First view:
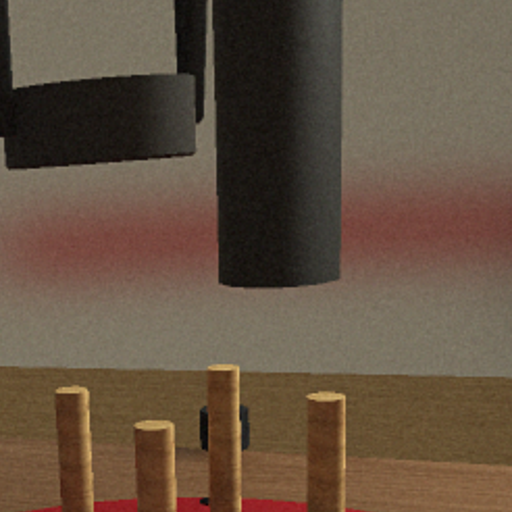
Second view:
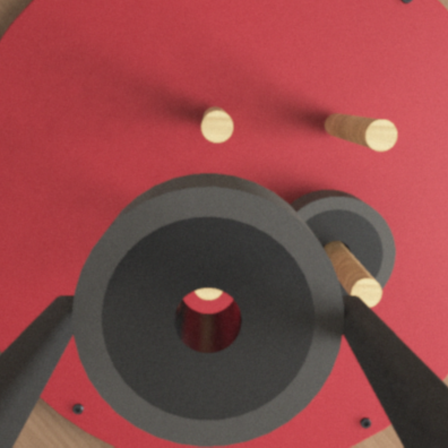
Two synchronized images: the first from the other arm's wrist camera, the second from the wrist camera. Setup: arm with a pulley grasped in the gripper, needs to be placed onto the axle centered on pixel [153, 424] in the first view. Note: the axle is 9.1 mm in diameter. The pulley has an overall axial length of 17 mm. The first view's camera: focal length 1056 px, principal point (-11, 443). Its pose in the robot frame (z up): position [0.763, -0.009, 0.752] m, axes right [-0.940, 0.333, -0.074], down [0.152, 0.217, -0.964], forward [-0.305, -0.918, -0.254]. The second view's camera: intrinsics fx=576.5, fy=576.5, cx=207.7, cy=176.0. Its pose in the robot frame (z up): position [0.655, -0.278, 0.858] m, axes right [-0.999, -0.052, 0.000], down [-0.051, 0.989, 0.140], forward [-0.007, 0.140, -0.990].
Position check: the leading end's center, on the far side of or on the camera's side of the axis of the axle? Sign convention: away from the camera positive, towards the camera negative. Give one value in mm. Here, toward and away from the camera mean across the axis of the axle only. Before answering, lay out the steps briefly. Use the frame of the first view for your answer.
The first view: leading end at (100, 162), axle at (153, 424)
The second view: leading end at (208, 286), axle at (208, 285)
Let g be the gap along the axis, d the offset away from the first view's camera, and s the offset to the right in the first view
s ≈ -9.9 mm
In the first view it looks 61.8 mm out along the axis: 0.97 g + 0.25 d + 0.01 s = 61.8
In the second view it looks 0.1 mm out along the axis: 0.32 g - 0.82 d + 0.47 s = 0.1
Solving: g = 59.3 mm, d = 17.4 mm
=> 17.4
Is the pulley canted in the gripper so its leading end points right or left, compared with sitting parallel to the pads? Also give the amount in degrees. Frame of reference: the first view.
0°
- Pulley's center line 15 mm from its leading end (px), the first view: (96, 95)
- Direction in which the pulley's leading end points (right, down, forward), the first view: [0.08, 0.96, 0.25]
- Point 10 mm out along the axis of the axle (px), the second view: (208, 296)
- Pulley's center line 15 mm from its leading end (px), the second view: (208, 315)
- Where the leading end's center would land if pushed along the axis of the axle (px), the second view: (208, 219)
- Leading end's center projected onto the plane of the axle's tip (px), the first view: (111, 409)
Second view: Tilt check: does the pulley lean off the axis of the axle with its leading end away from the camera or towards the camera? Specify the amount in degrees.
0°
